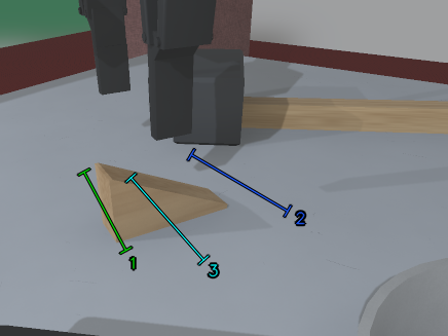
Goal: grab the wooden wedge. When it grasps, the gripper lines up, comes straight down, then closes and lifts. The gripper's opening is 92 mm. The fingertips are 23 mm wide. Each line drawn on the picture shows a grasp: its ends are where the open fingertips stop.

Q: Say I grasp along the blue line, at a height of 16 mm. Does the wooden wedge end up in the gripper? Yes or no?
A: No
